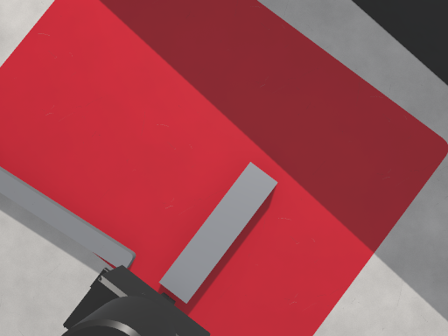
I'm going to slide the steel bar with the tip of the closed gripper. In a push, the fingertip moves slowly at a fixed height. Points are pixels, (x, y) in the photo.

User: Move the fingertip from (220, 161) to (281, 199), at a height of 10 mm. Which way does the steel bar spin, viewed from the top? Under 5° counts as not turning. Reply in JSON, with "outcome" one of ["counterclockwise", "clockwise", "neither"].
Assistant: {"outcome": "clockwise"}
